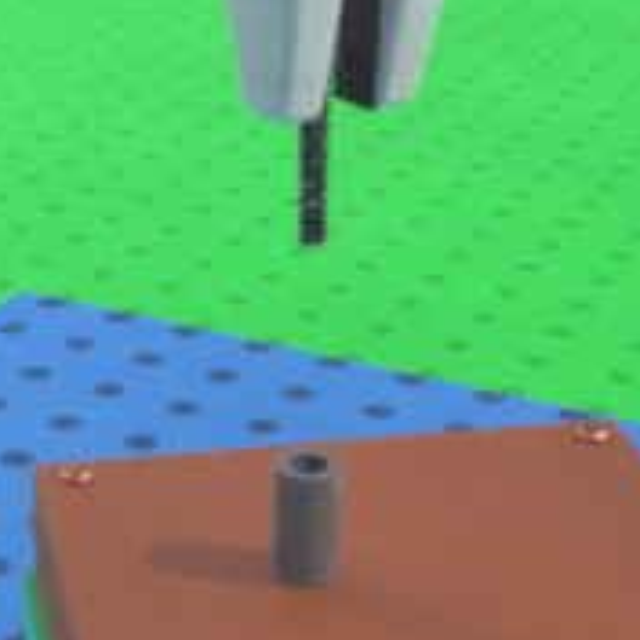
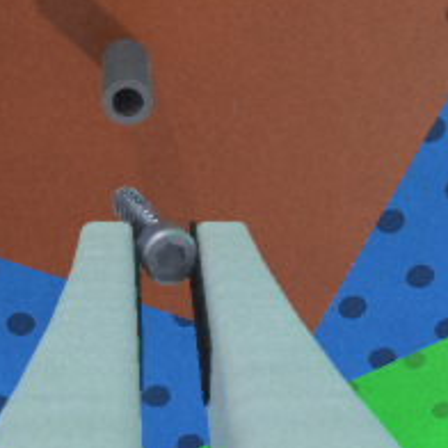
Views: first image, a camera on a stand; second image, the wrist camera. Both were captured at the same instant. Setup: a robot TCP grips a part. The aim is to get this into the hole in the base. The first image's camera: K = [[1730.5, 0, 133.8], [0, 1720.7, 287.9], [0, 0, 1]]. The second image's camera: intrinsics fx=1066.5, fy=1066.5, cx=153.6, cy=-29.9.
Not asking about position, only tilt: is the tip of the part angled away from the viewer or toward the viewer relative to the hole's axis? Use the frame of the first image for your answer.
Toward
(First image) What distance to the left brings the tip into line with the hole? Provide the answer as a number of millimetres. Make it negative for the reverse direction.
-0.5
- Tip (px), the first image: (312, 247)
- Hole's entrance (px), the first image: (308, 463)
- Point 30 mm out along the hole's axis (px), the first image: (318, 222)
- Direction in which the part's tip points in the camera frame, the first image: [-0.01, 1.00, 0.02]
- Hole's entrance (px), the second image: (127, 102)
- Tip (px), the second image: (125, 201)
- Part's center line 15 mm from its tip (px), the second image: (153, 235)
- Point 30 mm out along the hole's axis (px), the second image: (131, 213)
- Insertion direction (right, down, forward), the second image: [-0.04, -0.35, 0.93]
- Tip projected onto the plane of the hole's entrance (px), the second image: (123, 102)
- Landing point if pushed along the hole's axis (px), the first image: (303, 464)
